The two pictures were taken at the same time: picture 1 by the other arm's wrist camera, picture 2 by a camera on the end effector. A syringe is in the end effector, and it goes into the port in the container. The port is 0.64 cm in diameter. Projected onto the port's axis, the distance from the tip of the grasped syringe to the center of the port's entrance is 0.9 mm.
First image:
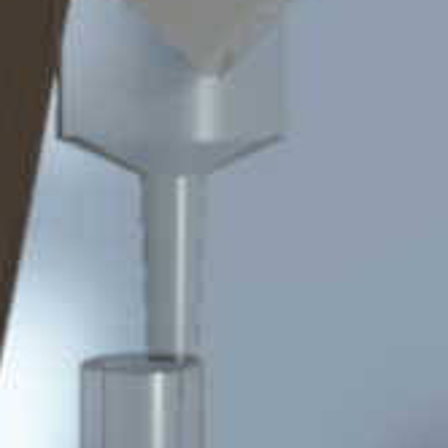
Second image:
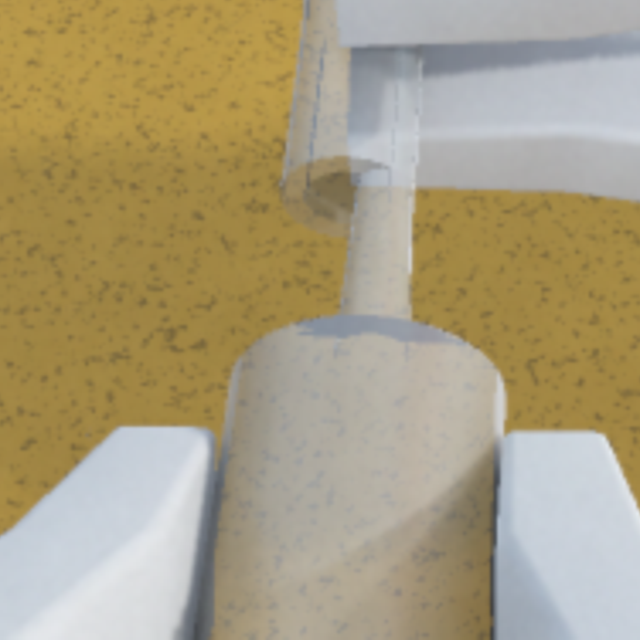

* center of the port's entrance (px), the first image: x=142, y=362
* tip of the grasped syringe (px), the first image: x=172, y=358
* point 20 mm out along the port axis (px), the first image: x=143, y=118
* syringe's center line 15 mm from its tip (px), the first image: x=173, y=170
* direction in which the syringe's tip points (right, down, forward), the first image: [0.00, 1.00, -0.06]
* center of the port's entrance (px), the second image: x=347, y=198
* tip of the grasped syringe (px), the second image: x=385, y=185
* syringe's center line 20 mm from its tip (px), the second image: x=365, y=424
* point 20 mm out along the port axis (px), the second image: x=323, y=433
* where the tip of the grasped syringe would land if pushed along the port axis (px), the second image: x=386, y=176
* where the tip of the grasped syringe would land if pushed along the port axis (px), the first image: x=172, y=369
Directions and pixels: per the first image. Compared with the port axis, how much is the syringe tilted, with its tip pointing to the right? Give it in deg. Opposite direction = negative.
0.1
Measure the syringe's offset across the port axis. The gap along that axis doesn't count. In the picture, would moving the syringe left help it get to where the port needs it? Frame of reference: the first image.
Yes
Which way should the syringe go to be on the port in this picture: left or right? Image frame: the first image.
left
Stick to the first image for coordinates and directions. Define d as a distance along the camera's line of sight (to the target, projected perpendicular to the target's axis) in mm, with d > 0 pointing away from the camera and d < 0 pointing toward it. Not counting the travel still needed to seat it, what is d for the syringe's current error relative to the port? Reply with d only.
-3
